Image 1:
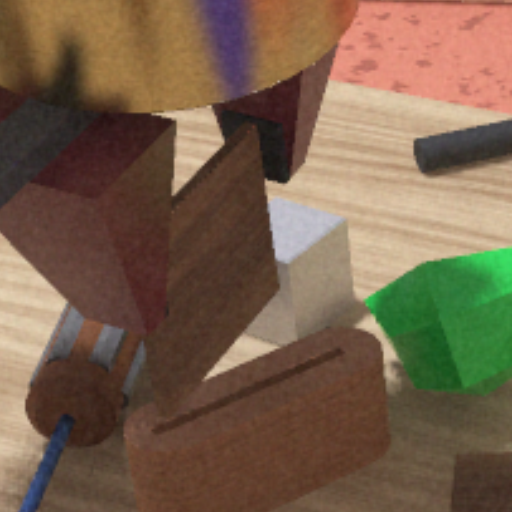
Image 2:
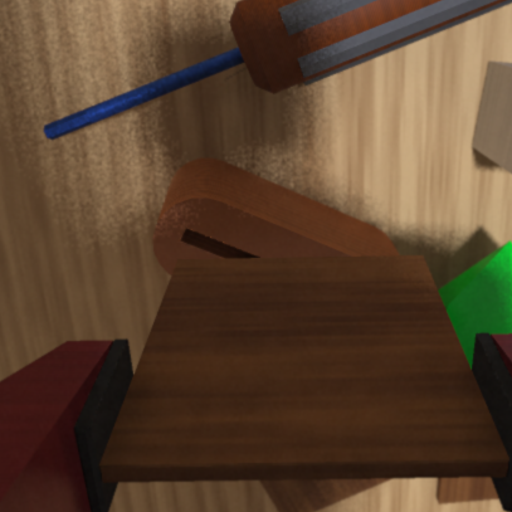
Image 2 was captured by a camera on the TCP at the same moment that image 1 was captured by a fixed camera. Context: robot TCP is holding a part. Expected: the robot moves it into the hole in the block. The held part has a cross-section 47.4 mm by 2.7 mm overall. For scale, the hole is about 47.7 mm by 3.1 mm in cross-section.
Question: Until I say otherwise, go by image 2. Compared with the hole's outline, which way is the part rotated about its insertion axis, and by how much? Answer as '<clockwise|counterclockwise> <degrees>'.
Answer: counterclockwise 28
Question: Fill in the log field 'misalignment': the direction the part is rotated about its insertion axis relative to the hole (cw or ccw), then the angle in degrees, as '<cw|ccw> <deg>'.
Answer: ccw 28
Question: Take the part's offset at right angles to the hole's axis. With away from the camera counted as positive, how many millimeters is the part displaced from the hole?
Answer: -7 mm
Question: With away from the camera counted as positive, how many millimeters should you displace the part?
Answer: 7 mm
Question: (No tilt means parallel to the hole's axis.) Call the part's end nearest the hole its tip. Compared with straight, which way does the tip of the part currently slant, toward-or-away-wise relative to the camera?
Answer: Toward the camera
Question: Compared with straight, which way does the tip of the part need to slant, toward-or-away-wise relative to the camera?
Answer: Away from the camera
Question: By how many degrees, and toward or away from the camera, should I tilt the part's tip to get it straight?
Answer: 2 degrees, away from the camera.
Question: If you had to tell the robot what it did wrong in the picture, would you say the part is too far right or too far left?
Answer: I'd say it's too far right.
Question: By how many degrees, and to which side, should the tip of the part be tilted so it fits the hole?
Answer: 6° to the left
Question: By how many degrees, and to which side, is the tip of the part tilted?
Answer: 6° to the right
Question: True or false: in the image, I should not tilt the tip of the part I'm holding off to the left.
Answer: False
